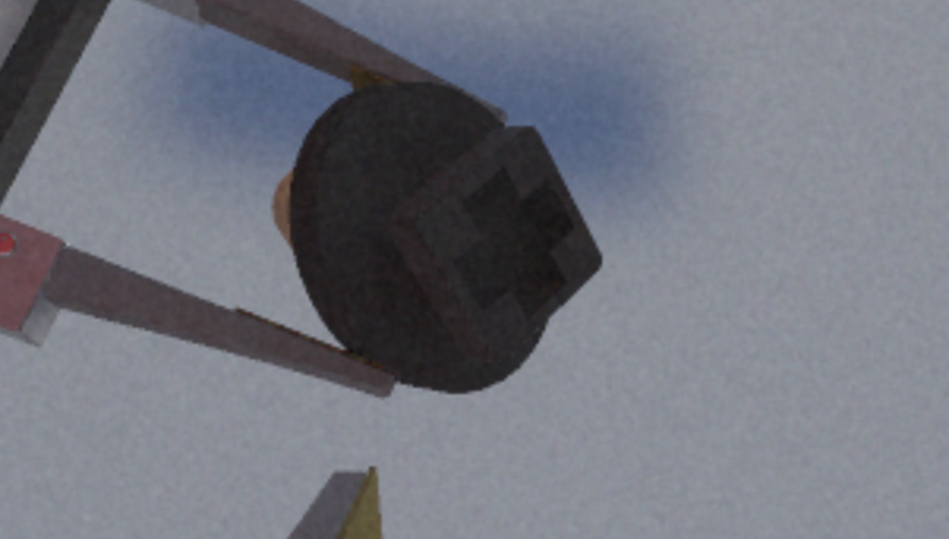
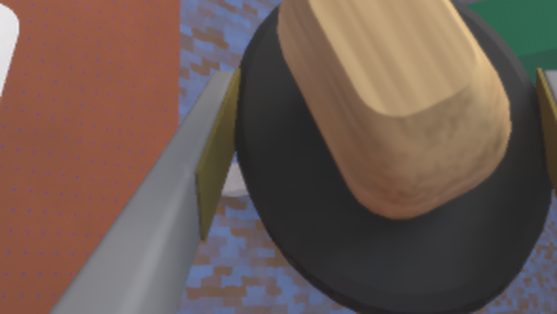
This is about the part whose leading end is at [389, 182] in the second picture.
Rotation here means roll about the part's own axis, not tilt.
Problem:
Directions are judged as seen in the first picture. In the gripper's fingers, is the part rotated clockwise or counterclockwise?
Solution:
Clockwise

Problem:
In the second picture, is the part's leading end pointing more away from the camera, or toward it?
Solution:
Away
